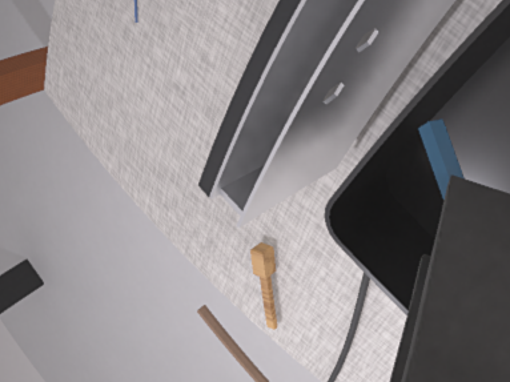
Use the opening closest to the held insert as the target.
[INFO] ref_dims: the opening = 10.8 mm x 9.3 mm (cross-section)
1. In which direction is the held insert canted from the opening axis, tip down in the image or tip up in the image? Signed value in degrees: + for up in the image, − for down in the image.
26
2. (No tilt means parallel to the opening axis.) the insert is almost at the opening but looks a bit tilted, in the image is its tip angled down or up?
its tip is angled up.
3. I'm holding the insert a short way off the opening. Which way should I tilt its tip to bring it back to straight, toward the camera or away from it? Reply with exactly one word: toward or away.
toward
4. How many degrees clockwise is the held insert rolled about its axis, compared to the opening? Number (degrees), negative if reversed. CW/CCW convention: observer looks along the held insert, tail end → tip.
0
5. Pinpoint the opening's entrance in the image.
(367, 40)
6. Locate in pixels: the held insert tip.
(431, 125)
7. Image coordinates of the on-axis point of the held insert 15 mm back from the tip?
(446, 168)
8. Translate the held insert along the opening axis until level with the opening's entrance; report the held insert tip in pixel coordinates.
(353, 53)
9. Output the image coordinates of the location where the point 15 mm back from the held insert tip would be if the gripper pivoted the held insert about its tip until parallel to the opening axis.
(465, 156)
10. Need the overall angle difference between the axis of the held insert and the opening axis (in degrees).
28°
